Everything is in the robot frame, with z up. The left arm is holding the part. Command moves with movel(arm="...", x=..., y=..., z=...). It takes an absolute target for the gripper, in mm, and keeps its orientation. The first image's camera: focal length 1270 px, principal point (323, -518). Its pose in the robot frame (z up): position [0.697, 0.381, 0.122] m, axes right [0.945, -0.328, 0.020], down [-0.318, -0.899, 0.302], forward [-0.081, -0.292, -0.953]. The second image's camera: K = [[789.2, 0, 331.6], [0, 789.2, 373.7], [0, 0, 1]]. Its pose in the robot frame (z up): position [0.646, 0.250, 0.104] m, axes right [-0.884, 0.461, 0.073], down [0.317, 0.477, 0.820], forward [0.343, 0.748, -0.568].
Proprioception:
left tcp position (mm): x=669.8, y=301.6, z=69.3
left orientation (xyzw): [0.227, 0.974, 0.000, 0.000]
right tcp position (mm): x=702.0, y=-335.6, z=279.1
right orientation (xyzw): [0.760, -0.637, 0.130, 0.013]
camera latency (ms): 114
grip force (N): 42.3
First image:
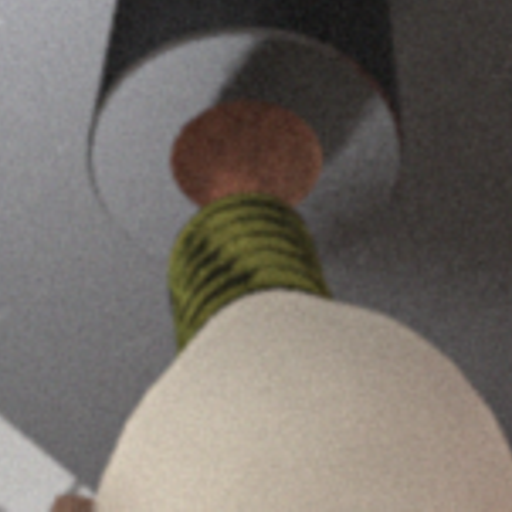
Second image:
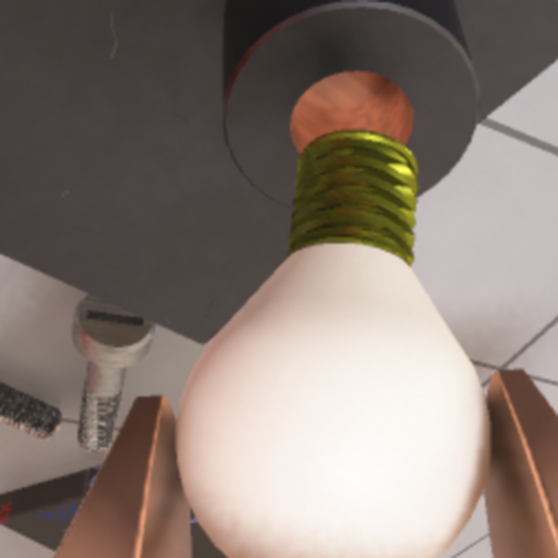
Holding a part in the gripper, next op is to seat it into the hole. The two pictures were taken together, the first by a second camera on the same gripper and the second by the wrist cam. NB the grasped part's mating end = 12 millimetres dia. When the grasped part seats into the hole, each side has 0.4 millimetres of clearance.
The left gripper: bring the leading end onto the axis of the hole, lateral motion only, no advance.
movel(arm="left", x=670.5, y=303.1, z=69.3)

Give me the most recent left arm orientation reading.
[0.227, 0.974, 0.000, 0.000]
